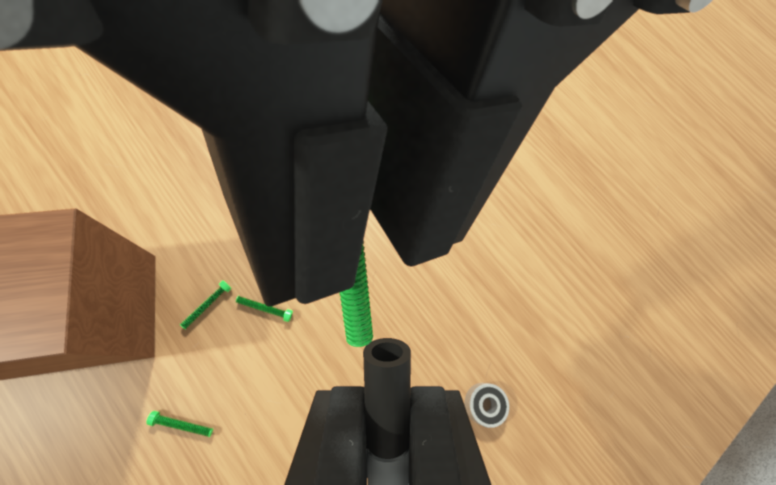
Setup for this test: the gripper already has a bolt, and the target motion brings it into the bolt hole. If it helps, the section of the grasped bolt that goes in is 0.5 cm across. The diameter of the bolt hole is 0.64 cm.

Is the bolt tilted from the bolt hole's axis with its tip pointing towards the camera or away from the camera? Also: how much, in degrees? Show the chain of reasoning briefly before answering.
Tip at (359, 338)
10 mm back along its center line: (354, 291)
If it were straight, that would be at (358, 287)
The difference has a component of 3.0 px towards the camera
At about 2.8 px/mm, that's 3.0 / 2.8 = 1.1 mm
Its back end leans asin(1.1 / 10) = 6° that way, so its tip points away from the camera
=> 6 degrees away

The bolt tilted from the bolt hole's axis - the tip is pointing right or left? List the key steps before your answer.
Tip at (359, 338)
10 mm back along its center line: (354, 291)
If it were straight, that would be at (358, 287)
The difference has a component of 3.7 px left
At about 6.03 px/mm, that's 3.7 / 6.03 = 0.6 mm
Its back end leans asin(0.6 / 10) = 3° that way, so its tip points right
=> Right

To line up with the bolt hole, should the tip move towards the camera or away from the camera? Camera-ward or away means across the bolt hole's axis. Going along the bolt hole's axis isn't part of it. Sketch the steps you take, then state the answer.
Tip at (359, 338), bolt hole at (387, 351)
Gap along the axis ≈ 8.1 mm
Pushed straight in, it lands at (361, 376)
Its miss has a component of 23.4 px towards the camera
Scale that way ≈ 3.33 px/mm
Offset = 23.4 / 3.33 = 7.0 mm
=> Away
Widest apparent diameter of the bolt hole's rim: 31 px
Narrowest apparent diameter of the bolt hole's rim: 19 px
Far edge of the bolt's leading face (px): (360, 329)
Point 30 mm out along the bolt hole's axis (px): (385, 207)
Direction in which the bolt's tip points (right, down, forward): [0.06, 0.89, 0.45]
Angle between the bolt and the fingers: 28 degrees
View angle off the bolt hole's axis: 54 degrees
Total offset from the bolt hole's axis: 8.6 mm
